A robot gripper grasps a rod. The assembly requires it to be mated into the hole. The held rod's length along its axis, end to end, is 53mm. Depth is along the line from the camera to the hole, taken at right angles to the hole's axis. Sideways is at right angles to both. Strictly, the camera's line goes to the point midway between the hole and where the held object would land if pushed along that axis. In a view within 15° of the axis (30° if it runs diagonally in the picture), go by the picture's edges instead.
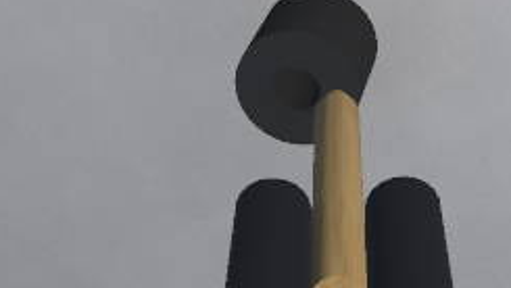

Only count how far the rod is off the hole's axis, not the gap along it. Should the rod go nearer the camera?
No
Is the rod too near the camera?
Yes
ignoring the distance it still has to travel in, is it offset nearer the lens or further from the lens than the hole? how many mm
nearer the lens, 6 mm
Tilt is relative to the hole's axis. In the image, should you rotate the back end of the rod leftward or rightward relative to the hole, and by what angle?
Leftward, 10°
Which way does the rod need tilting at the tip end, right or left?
Right
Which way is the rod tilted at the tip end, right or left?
Left
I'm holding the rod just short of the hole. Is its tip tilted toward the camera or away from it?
Away from the camera.
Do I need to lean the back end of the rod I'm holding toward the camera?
No.
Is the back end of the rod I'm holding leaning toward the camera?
Yes.
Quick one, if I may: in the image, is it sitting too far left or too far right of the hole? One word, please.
right
